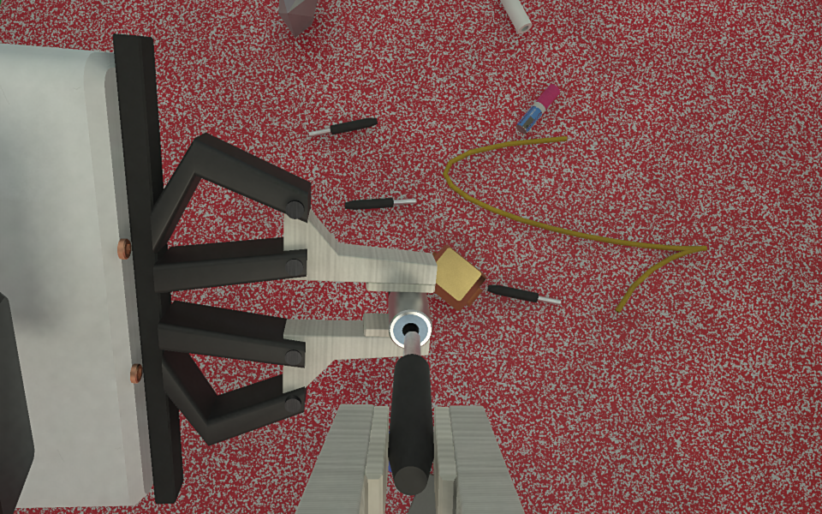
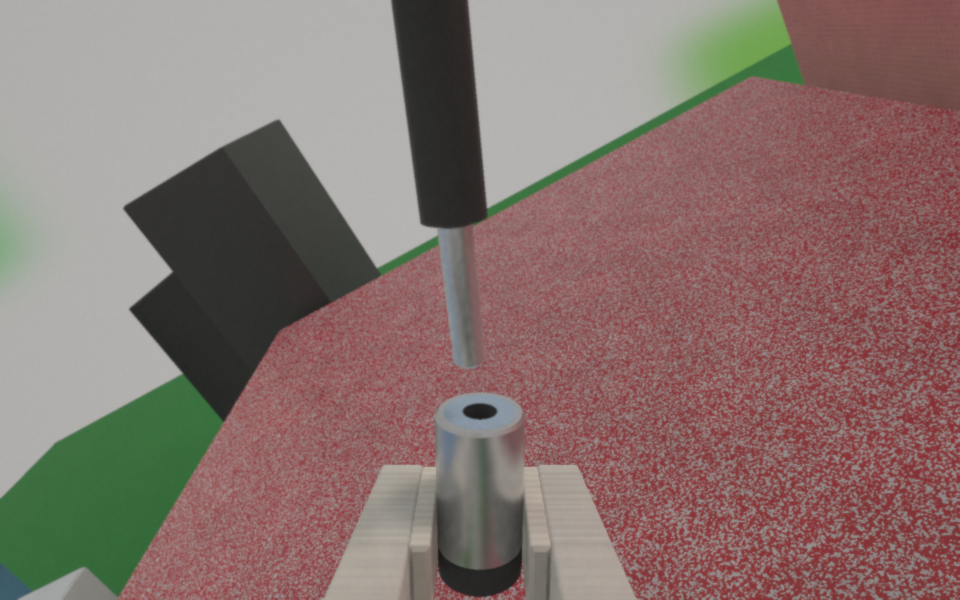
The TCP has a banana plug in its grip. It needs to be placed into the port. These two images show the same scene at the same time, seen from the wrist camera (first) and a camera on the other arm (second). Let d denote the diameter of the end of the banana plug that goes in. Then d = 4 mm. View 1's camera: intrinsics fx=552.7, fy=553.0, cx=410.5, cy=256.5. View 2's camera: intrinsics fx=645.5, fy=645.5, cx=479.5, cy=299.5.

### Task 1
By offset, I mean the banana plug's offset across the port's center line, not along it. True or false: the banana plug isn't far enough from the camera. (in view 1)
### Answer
True
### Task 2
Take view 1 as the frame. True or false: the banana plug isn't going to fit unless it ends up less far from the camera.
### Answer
False
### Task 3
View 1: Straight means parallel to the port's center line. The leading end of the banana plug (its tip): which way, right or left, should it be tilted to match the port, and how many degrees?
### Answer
Left, 2°
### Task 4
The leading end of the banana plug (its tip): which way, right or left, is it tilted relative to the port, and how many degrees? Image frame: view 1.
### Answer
Right, 2°
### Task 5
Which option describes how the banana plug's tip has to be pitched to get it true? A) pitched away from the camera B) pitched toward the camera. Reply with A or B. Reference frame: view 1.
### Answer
B
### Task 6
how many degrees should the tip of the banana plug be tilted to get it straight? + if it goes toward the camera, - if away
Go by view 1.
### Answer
+6°
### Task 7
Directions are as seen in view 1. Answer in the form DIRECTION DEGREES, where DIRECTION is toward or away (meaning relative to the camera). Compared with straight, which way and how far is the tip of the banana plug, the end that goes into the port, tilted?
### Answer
away 6
